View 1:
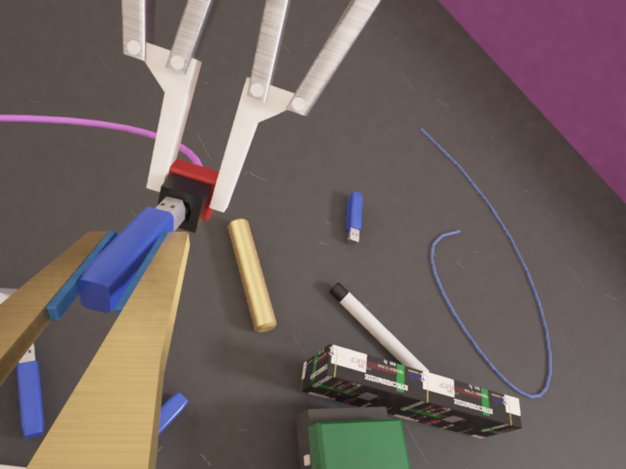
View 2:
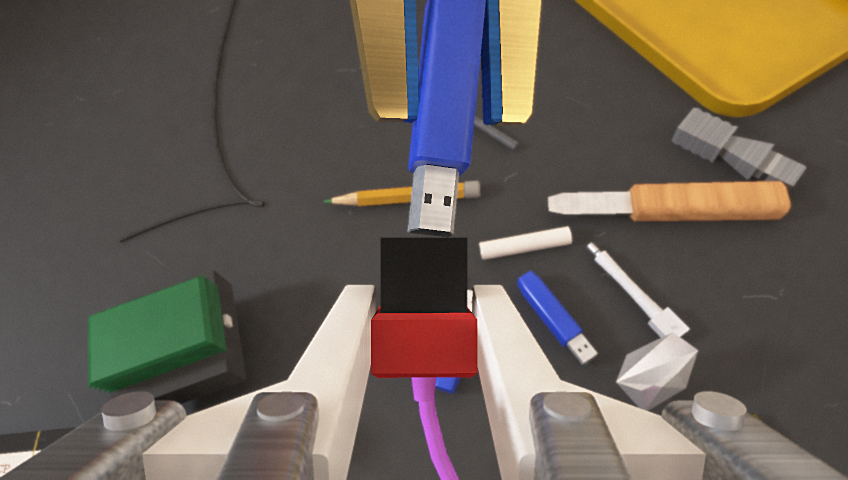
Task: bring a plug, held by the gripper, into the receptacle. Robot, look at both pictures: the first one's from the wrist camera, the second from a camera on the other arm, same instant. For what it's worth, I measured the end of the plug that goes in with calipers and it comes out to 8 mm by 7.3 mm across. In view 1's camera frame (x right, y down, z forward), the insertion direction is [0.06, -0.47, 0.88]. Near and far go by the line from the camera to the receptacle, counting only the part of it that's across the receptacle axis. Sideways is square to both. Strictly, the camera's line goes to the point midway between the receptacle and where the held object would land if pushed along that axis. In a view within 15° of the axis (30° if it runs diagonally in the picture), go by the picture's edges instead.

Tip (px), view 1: (174, 207)
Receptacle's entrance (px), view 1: (178, 210)
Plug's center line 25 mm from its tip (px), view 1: (141, 244)
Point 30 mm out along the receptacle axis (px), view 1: (149, 252)
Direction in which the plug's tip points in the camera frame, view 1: [0.18, -0.51, 0.84]
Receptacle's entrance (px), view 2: (423, 238)
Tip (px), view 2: (431, 233)
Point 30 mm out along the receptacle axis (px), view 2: (423, 77)
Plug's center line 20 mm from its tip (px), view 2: (441, 128)
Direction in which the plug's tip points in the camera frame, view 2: [-0.10, 0.99, -0.10]
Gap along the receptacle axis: 0.8 mm
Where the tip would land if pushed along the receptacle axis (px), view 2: (431, 237)
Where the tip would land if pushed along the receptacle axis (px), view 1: (175, 206)
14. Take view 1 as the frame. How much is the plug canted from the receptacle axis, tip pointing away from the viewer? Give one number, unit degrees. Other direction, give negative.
-7
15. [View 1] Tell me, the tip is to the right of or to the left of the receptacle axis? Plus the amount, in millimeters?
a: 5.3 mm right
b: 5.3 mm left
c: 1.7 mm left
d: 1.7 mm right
c
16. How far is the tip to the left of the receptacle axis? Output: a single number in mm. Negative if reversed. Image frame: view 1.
1.7
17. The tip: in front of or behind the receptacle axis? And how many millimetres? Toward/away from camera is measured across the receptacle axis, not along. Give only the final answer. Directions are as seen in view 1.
In front, 0.7 mm
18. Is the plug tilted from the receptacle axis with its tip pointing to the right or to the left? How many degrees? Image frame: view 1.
Right, 4°
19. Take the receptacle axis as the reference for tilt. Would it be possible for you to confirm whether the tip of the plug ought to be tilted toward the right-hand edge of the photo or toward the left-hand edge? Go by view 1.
It ought to be tilted toward the left-hand edge.
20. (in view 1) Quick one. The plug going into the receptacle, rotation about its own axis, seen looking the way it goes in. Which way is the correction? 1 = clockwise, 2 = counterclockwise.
1
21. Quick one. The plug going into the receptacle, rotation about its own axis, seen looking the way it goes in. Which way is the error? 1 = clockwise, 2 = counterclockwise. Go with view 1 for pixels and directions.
2
